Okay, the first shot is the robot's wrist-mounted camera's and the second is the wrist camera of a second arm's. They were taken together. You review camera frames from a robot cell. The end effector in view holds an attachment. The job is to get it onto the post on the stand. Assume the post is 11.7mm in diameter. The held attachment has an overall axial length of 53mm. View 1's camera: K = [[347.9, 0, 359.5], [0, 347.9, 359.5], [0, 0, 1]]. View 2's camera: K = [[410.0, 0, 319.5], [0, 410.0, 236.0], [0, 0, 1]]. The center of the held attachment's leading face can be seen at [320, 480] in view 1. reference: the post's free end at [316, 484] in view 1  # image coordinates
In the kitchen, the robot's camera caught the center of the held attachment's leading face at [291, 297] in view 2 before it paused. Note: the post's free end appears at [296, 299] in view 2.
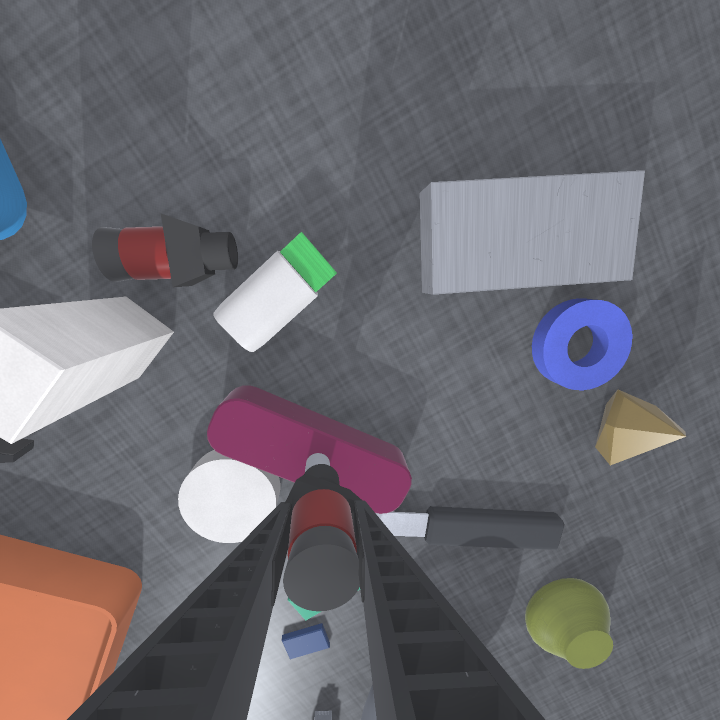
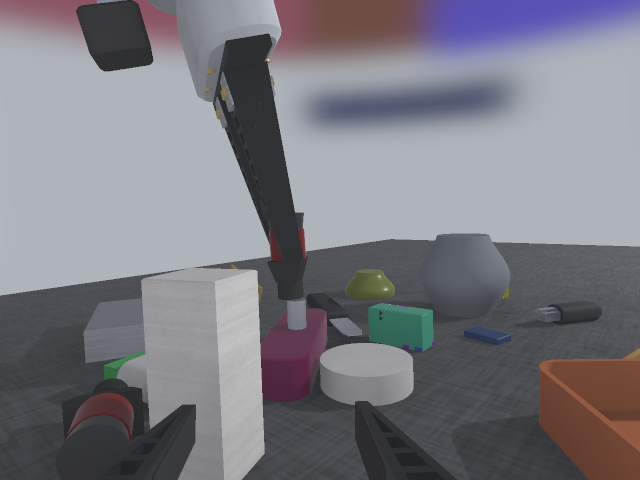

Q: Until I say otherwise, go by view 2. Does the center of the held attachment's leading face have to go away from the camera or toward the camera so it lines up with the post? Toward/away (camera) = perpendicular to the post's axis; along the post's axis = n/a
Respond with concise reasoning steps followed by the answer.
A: View 2: leading end at [291, 297], post at [296, 299]
View 1: leading end at [320, 480], post at [316, 484]
Let g be the gap along the axis, d the offset away from view 2's camera, and s the offset to the right in view 2
s ≈ -3.2 mm
In view 2 it looks 1.1 mm out along the axis: 0.98 g + 0.22 d = 1.1
In view 1 it looks 1.8 mm across the axis (right is positive): 0.99 d - 0.15 s = 1.8
Solving: g = 0.8 mm, d = 1.3 mm
Final answer: toward
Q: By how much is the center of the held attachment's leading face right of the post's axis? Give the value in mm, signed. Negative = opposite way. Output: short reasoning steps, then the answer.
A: Leading end at [291, 297], post at [296, 299]
Gap along the axis ≈ 0.8 mm
Pushed straight on, it lands at [291, 298]
Its miss has a component of 5.1 px left
Scale that way ≈ 1.59 px/mm
Offset = 5.1 / 1.59 = 3.2 mm
Final answer: -3.2
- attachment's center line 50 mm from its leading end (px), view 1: [323, 570]
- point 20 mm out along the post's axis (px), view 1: [313, 514]
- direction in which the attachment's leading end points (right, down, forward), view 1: [-0.12, -0.21, 0.97]
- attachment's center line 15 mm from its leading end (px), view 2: [289, 273]
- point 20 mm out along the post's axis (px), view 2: [295, 267]
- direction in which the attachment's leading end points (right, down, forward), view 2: [0.06, 1.00, 0.02]
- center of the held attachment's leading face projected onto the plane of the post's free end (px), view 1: [320, 479]
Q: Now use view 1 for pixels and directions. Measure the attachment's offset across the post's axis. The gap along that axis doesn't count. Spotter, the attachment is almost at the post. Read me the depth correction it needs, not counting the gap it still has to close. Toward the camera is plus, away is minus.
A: -2.9 mm
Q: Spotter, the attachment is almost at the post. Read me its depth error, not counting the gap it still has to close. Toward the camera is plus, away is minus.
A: +2.9 mm
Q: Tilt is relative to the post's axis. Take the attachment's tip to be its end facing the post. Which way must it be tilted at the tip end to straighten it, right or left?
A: right
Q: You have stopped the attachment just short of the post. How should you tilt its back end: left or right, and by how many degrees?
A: Left, 3°
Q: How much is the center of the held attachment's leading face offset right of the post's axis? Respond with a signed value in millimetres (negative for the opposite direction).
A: 1.9
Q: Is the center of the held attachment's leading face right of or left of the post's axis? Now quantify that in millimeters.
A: right, 1.9 mm
